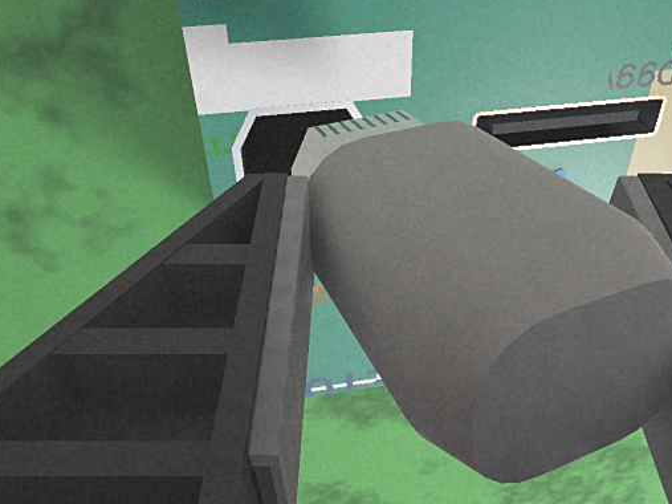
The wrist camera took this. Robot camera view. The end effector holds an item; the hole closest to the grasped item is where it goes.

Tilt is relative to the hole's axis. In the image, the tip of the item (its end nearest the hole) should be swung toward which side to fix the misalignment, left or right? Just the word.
right
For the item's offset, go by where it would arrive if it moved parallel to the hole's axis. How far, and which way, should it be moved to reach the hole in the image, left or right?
6.8 mm left
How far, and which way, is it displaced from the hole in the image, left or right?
6.8 mm right
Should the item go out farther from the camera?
Yes
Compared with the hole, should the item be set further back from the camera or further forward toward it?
Further back
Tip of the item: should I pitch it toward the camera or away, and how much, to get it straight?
Toward, 7°
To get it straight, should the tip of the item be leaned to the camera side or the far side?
Lean it 7° to the camera side.
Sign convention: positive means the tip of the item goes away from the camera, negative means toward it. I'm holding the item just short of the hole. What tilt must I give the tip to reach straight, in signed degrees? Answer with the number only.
-7
